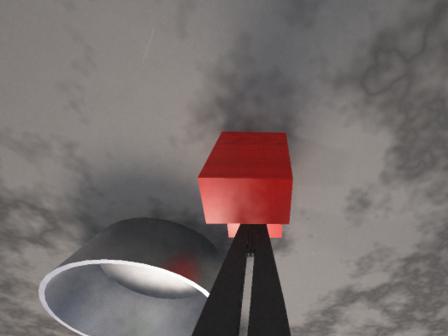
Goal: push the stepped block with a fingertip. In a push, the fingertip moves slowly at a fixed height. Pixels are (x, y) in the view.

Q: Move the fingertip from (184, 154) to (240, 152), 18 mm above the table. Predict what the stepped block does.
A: It slides, and turns clockwise by about 30° (seen from above).

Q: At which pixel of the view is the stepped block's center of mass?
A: (252, 185)

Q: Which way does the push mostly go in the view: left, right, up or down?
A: right
